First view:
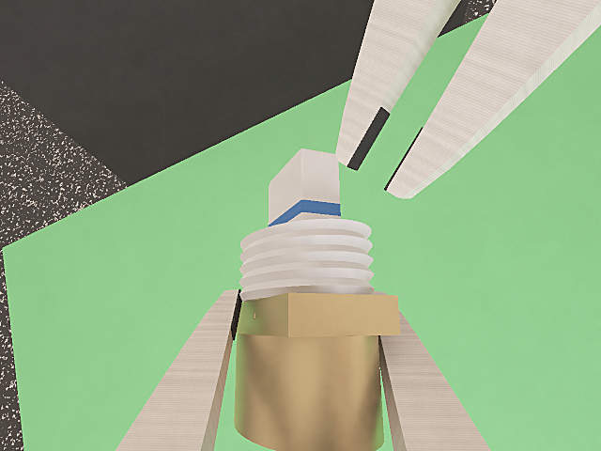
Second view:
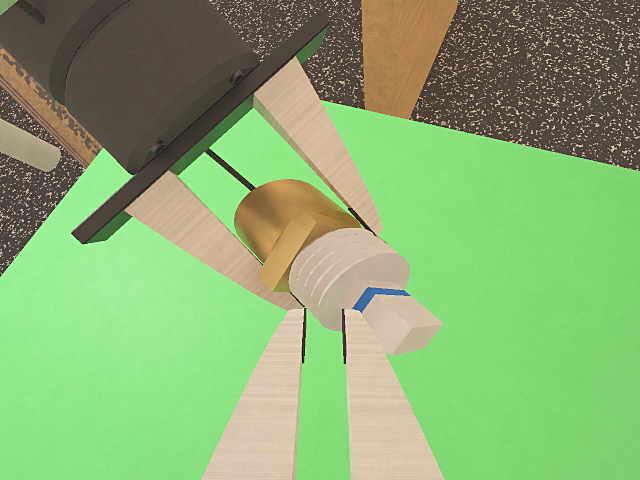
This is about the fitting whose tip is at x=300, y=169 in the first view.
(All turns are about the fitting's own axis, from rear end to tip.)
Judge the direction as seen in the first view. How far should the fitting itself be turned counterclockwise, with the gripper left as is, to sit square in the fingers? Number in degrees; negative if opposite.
23
